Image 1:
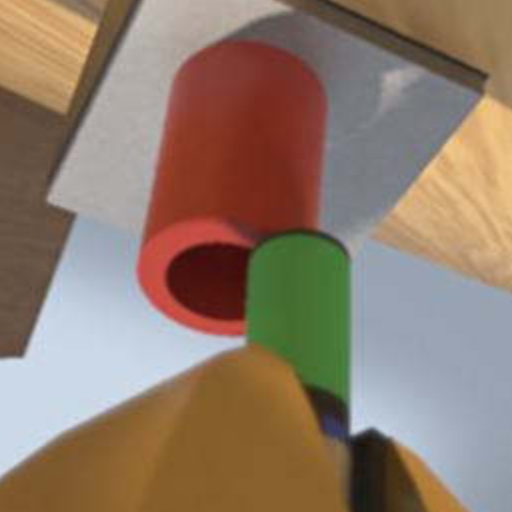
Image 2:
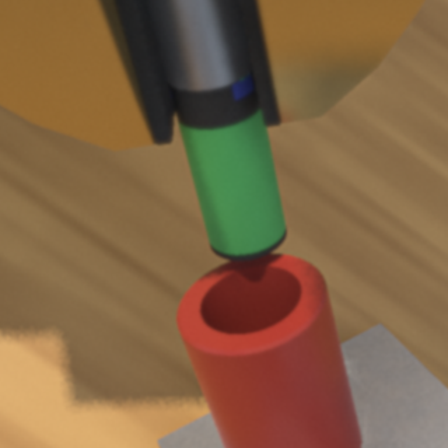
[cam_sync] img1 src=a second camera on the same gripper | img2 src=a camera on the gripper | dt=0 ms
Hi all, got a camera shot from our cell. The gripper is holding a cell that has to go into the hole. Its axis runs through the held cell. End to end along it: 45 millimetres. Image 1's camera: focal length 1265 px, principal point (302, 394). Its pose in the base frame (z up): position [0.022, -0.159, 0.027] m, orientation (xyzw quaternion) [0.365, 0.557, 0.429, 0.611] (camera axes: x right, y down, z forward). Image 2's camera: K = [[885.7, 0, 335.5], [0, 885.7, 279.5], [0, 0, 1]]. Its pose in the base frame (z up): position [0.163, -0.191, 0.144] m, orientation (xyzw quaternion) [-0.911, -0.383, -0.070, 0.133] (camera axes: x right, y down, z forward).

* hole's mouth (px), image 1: (224, 283)
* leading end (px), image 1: (300, 258)
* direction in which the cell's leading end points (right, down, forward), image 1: [0.02, -0.82, 0.57]
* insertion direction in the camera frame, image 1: [0.06, -0.80, 0.59]
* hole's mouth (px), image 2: (250, 298)
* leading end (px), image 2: (249, 239)
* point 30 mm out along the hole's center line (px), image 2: (185, 84)
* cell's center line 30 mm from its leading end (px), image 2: (200, 26)
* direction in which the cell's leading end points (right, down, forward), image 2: [0.12, 0.78, 0.61]
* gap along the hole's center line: 2 mm
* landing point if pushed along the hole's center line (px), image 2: (251, 249)
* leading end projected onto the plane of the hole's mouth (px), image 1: (301, 246)

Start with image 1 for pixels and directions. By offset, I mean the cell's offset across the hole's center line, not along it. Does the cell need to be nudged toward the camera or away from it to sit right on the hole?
Away from it

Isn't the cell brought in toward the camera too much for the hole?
Yes

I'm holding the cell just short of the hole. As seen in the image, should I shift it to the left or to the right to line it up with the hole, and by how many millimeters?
To the left, 8 mm

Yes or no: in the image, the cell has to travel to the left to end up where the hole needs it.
Yes

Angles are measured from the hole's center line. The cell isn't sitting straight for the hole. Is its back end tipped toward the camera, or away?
Away

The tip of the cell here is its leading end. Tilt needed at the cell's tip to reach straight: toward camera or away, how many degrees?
Away, 2°

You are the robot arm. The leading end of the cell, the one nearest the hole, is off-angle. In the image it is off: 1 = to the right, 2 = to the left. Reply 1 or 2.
2

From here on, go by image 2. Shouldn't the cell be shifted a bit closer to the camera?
Yes

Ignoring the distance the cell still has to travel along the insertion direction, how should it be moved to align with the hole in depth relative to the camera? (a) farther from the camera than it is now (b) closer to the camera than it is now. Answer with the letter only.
b
